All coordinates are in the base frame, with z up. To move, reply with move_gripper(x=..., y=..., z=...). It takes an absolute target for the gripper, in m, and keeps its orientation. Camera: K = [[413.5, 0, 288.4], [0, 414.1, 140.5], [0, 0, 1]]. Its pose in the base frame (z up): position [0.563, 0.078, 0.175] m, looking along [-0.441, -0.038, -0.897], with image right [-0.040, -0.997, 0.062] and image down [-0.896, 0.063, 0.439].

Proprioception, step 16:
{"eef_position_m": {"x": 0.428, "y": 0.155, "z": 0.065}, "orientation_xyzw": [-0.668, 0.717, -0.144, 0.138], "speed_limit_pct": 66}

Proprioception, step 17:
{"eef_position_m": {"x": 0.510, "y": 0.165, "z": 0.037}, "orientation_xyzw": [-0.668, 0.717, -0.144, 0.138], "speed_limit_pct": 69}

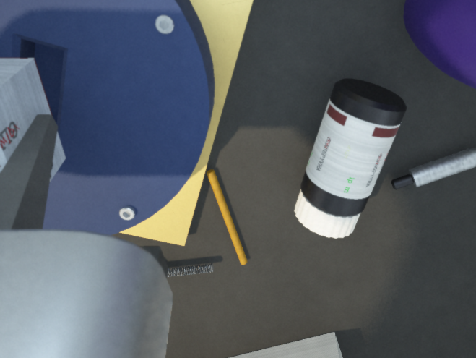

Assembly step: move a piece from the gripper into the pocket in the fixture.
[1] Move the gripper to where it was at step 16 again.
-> move_gripper(x=0.428, y=0.155, z=0.065)

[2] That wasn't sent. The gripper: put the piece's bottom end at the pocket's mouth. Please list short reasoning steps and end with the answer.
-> Now at {"x": 0.510, "y": 0.165, "z": 0.037}
Move by {"x": 0.001, "y": 0.003, "z": -0.009}
x: 0.510 + 0.001 = 0.511
y: 0.165 + 0.003 = 0.168
z: 0.037 - 0.009 = 0.028
So: move_gripper(x=0.511, y=0.168, z=0.028)
